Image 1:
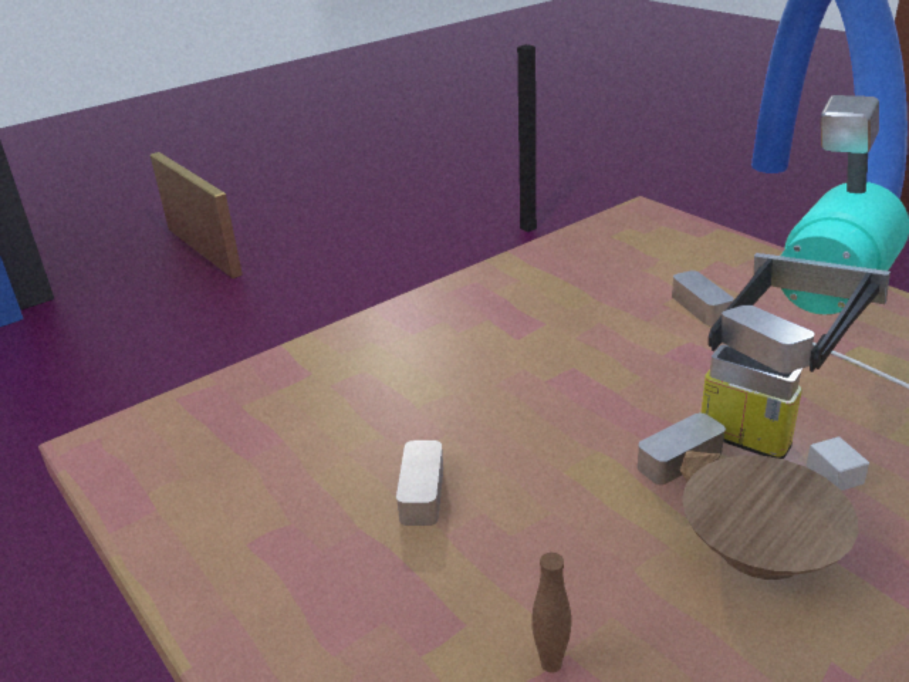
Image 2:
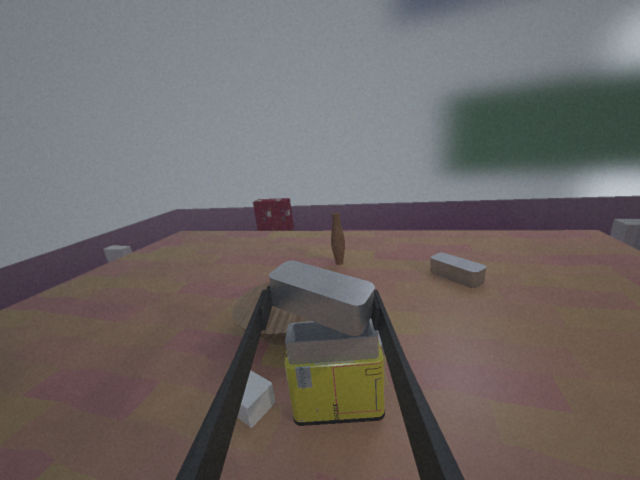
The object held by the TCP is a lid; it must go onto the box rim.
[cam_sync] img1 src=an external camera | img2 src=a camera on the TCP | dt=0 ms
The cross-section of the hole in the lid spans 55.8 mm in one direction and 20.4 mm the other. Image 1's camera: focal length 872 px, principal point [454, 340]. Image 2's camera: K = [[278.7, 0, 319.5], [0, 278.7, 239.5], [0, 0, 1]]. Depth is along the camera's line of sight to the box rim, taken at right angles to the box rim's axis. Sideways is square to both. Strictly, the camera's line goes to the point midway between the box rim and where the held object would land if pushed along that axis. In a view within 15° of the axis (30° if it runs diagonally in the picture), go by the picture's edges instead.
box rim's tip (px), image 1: [756, 362]
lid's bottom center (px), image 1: [764, 352]
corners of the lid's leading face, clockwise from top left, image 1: [717, 340], [747, 331], [815, 364], [784, 375]
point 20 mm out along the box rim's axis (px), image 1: [760, 336]
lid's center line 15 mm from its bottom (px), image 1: [766, 330]
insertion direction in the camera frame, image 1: [0.05, 0.85, 0.53]
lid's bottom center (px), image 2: [319, 308]
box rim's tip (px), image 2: [331, 329]
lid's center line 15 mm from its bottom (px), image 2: [320, 287]
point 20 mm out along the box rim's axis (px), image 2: [328, 300]
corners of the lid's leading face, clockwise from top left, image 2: [267, 304], [289, 285], [374, 312], [358, 339]
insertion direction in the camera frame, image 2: [0.09, 0.94, 0.33]
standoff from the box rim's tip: 12.3 mm
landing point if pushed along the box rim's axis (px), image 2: [321, 325]
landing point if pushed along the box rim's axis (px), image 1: [762, 368]
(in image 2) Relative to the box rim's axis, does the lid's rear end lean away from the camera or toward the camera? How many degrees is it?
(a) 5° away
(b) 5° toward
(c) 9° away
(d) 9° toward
b
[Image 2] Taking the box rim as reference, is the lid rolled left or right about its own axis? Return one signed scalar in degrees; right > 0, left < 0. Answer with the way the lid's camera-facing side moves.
-29
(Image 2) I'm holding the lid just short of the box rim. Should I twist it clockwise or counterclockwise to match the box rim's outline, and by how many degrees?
Counterclockwise, 29 degrees.
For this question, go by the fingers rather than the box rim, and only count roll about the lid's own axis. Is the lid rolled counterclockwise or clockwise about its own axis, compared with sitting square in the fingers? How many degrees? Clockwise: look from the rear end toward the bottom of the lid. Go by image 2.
28° clockwise
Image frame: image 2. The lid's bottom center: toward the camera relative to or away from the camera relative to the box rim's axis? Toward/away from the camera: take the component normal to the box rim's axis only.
away
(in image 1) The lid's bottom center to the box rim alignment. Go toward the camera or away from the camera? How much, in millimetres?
6.0 mm away
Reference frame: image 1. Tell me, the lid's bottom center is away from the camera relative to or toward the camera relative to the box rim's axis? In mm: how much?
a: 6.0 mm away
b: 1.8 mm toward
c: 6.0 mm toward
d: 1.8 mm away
c
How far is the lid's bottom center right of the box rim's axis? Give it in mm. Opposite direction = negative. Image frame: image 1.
4.3
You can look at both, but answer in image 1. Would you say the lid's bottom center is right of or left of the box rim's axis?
right
